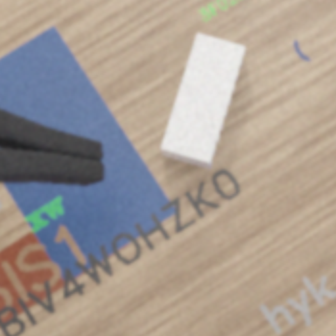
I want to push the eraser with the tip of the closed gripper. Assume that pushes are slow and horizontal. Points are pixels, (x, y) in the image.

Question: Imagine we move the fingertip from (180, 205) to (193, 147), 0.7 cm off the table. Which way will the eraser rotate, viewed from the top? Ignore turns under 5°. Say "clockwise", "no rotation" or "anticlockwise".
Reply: no rotation
